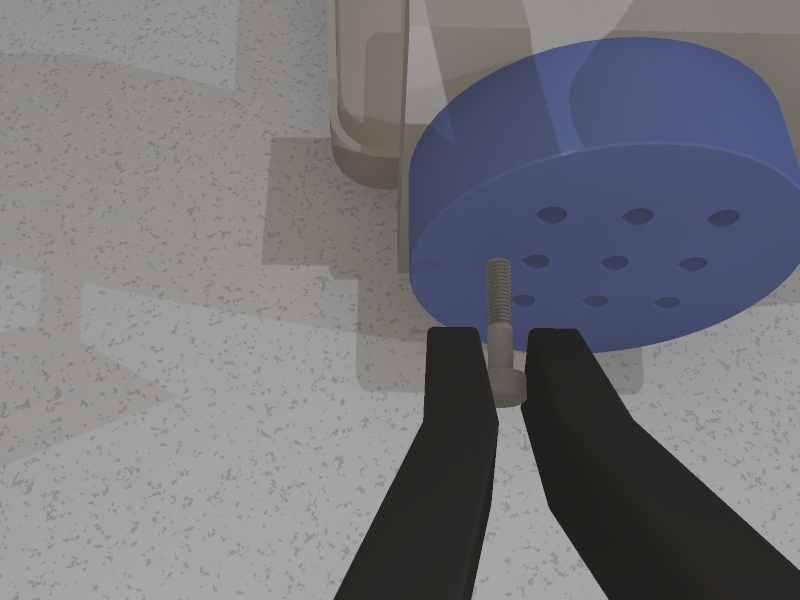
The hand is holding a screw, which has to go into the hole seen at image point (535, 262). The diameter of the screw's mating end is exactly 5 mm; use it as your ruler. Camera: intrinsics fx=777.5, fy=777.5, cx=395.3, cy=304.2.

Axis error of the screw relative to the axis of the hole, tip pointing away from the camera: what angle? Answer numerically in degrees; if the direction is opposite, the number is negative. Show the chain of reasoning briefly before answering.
Tip at [498, 263]
20 mm back along its center line: [500, 354]
If it were straight, that would be at [504, 351]
The difference has a component of 2.9 px away from the camera
At about 2.24 px/mm, that's 2.9 / 2.24 = 1.3 mm
Its tail end leans asin(1.3 / 20) = 4° that way, so its tip points toward the camera
Final answer: -4
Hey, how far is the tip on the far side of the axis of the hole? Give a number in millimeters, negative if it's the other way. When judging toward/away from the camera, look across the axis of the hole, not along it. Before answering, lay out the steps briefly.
Tip at [498, 263], hole at [535, 262]
Gap along the axis ≈ 3.2 mm
Pushed straight in, it lands at [497, 250]
Its miss has a component of 15.7 px toward the camera
Scale that way ≈ 2.57 px/mm
Offset = 15.7 / 2.57 = 6.1 mm
Final answer: -6.1
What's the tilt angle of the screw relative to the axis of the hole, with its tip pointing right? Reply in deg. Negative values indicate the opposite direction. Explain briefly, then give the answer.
Tip at [498, 263]
20 mm back along its center line: [500, 354]
If it were straight, that would be at [504, 351]
The difference has a component of 4.4 px left
At about 5.25 px/mm, that's 4.4 / 5.25 = 0.8 mm
Its tail end leans asin(0.8 / 20) = 2° that way, so its tip points right
Final answer: 2
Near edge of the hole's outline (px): [535, 254]
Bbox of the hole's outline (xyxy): [521, 254, 549, 269]
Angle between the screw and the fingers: 39°
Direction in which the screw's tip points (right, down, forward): [0.03, -0.91, 0.42]
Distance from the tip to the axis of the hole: 9.8 mm
